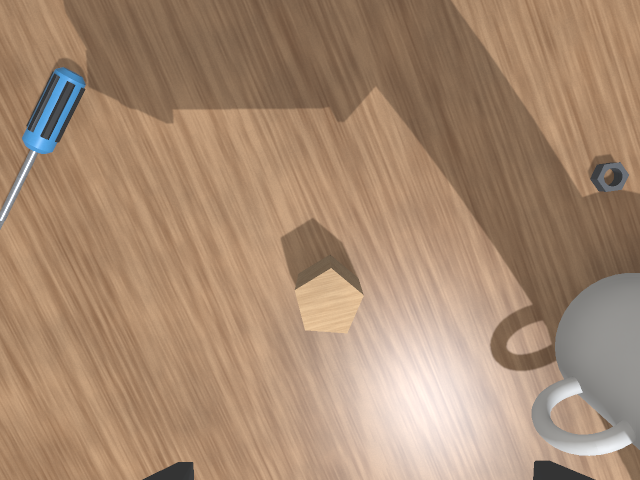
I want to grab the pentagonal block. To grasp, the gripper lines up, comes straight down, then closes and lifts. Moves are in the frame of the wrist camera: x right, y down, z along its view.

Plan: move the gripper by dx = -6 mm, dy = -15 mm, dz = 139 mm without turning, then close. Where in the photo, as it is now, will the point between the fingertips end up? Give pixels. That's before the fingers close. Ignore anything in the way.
[329, 323]

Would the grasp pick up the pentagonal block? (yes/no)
no

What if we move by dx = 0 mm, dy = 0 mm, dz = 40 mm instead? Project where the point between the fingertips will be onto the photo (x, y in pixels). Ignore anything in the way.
[353, 417]

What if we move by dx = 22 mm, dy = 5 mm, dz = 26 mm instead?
[425, 447]

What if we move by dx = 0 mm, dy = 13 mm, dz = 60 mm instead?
[349, 434]
